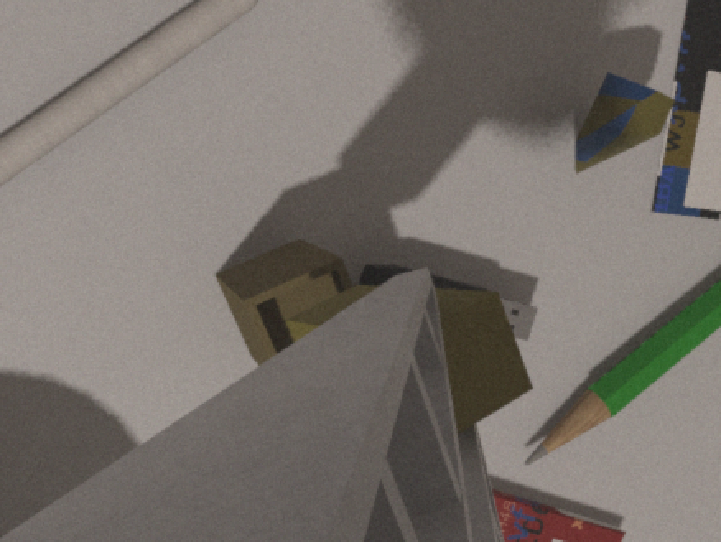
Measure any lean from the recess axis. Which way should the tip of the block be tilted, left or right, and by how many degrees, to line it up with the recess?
Right, 6 degrees
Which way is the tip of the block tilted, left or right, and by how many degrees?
Left, 6 degrees
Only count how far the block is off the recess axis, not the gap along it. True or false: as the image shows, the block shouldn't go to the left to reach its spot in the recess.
False
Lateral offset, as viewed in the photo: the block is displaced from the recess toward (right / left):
Right
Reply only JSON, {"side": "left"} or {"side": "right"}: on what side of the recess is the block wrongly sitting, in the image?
{"side": "right"}
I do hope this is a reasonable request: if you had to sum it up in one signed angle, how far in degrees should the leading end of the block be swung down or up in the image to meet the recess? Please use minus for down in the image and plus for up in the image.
+8°
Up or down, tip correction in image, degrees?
Up 8°
